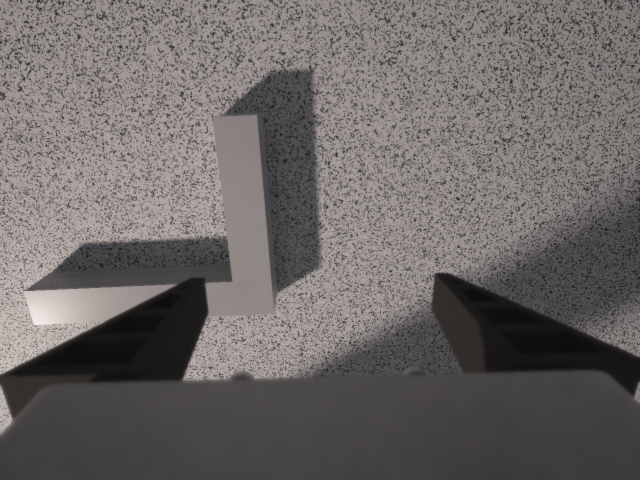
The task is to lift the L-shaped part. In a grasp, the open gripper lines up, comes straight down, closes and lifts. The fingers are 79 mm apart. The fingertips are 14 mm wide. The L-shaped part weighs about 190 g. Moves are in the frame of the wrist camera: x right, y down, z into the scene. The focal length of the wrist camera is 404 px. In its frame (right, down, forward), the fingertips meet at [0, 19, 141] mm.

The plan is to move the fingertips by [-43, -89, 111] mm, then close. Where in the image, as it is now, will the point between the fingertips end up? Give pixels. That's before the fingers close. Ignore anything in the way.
[251, 127]

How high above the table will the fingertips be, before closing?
14 mm

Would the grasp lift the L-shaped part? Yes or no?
Yes
